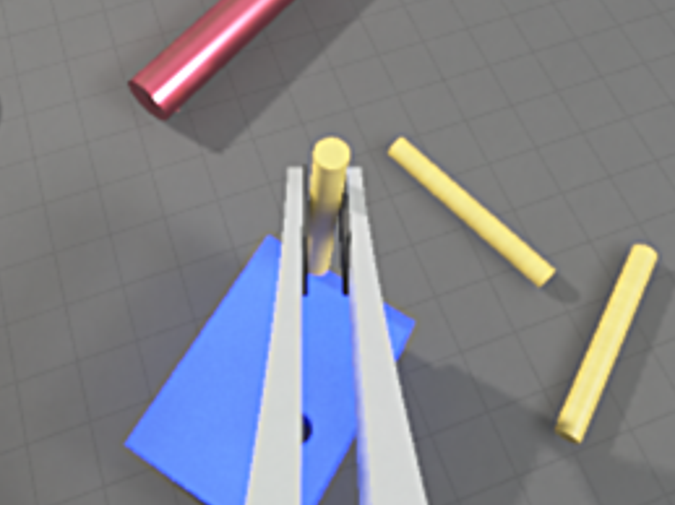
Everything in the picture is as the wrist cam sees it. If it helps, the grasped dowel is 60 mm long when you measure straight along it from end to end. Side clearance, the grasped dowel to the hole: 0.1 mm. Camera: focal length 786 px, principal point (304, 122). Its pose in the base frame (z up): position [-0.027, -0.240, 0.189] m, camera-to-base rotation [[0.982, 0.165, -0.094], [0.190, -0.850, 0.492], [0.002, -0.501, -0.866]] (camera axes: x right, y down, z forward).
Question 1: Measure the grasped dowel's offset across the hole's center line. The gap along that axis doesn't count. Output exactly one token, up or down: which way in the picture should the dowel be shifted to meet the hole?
down
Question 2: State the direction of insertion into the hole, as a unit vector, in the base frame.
[0.00, 0.00, -1.00]
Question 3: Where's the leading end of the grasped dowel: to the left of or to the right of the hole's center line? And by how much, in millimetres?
Right, 4.5 mm
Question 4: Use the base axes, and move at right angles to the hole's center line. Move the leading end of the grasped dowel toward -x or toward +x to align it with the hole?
+x
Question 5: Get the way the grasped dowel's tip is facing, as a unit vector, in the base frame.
[-0.03, -0.02, -1.00]
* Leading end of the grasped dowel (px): (315, 263)
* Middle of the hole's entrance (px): (298, 428)
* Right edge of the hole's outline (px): (313, 428)
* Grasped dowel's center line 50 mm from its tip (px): (328, 177)
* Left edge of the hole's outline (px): (283, 428)
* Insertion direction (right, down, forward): [0.00, 0.50, 0.87]
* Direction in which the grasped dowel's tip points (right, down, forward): [-0.04, 0.51, 0.86]
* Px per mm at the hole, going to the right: 4.3
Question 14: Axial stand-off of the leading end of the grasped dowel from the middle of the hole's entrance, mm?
Unclear when looking along the axis: roughly 0 to 10 mm. A side view would settle it.
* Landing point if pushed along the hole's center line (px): (315, 264)
